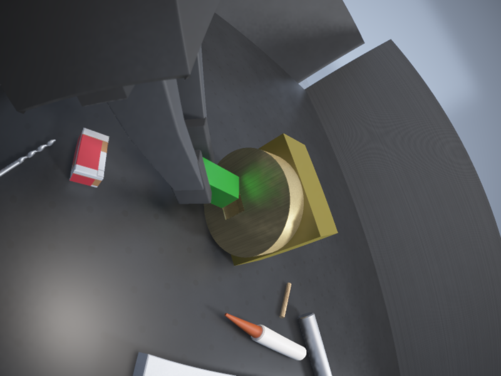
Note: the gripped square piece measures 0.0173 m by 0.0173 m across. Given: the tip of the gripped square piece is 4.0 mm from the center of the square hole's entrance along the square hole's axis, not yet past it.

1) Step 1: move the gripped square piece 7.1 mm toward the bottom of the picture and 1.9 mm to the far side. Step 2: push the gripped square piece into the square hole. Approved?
Not yet. Tilt the gripped square piece's rear end 16.9 degrees toward the bottom of the picture and 14.1 degrees to the near side, pivoting on its leading end. Then make that move, and push it straight in.

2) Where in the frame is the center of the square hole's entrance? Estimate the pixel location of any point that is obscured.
[231, 203]

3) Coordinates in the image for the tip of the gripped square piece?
[230, 192]

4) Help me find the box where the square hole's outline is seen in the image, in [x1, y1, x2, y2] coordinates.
[219, 186, 244, 219]

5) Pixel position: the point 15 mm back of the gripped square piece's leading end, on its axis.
[213, 184]

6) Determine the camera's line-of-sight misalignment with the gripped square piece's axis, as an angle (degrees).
58.3 degrees

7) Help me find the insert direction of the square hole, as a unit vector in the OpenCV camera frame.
[0.59, 0.08, 0.80]

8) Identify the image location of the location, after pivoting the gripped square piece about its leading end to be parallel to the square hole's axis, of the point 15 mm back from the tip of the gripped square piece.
[214, 190]

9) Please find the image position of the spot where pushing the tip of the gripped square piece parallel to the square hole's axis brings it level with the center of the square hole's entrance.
[234, 193]
